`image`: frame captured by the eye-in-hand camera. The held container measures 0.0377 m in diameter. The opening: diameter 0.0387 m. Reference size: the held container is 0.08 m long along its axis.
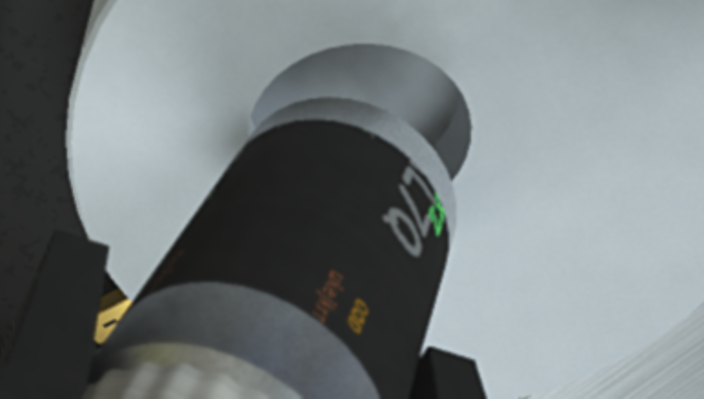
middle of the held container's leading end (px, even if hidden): (346, 194)
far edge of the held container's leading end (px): (351, 281)
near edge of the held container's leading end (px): (340, 103)
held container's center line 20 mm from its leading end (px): (314, 260)
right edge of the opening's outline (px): (471, 125)
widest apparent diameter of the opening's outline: 225 px
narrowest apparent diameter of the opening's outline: 179 px
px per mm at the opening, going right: 5.8
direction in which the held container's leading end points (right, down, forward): [0.31, -0.32, 0.90]
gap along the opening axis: 0.85 cm
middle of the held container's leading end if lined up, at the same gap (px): (363, 170)
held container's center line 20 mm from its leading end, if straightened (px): (356, 281)
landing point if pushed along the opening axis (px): (342, 162)
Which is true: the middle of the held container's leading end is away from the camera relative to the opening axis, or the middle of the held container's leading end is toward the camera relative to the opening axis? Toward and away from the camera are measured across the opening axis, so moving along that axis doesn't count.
away
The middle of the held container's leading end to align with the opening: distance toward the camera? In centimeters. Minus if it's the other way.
+0.48
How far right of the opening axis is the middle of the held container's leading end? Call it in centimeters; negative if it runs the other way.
-0.34
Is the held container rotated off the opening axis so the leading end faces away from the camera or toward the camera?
away
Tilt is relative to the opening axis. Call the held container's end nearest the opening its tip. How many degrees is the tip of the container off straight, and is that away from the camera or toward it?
12°, away from the camera
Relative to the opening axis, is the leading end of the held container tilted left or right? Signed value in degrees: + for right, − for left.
+17
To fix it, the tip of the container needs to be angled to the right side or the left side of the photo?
It needs to be angled to the left side.
